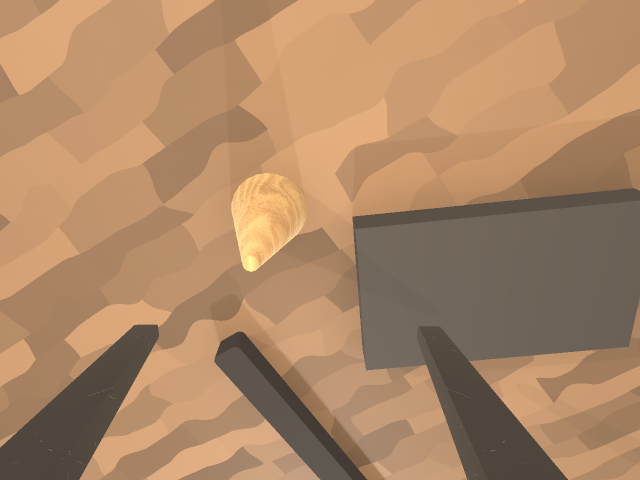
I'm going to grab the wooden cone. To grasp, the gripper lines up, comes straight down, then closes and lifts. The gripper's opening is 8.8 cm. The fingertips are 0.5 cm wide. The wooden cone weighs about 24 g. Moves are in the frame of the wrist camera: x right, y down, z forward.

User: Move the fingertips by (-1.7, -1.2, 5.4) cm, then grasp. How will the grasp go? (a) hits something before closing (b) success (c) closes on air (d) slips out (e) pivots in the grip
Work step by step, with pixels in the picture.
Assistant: Open fingertips: (168, 279) and (354, 280)
Their height above the table: 4.9 cm
Way in: clear.
Between the pads: nothing. They close 0.7 cm to the side of it.
Answer: c
